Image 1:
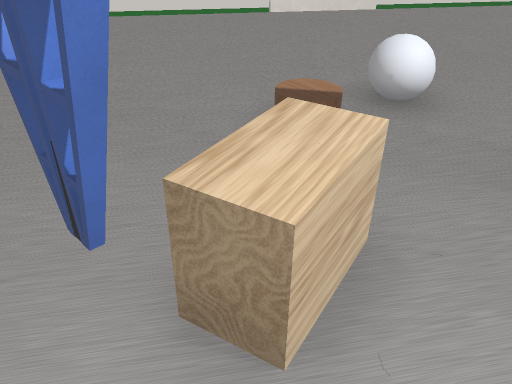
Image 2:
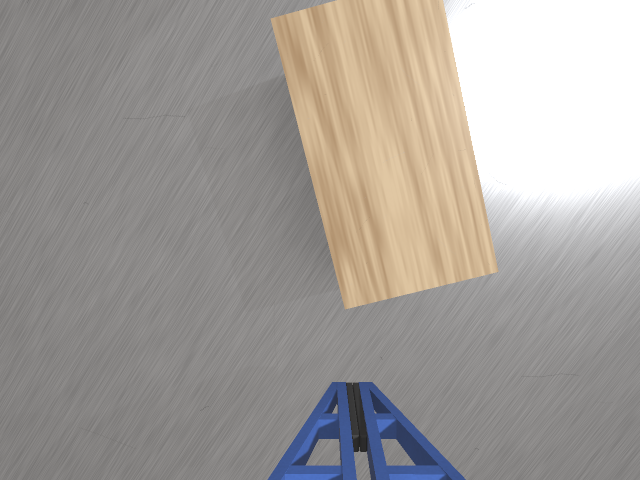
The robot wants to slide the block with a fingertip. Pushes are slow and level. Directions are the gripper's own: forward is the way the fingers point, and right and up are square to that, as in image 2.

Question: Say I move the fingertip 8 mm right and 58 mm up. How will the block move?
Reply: It slides along with almost no turn.

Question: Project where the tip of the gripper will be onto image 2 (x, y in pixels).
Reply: [374, 234]

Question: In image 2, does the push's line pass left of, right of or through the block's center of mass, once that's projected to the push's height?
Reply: Through it

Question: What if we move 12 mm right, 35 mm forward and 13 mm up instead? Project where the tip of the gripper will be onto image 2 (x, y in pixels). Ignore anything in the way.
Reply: [373, 323]

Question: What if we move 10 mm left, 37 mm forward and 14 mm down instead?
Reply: [325, 380]
